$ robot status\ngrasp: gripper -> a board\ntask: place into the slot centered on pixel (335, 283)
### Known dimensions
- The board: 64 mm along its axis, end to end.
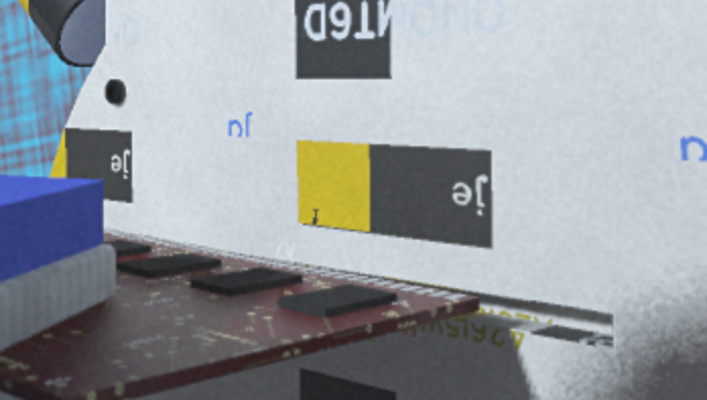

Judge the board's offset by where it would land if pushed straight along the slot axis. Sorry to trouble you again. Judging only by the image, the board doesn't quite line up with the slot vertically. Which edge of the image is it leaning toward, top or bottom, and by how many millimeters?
Top, 5.4 mm
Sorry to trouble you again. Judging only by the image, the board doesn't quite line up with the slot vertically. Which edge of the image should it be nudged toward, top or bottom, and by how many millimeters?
Bottom, 5.4 mm
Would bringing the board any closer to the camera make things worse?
No
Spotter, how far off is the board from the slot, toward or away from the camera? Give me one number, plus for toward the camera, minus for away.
-11.7 mm
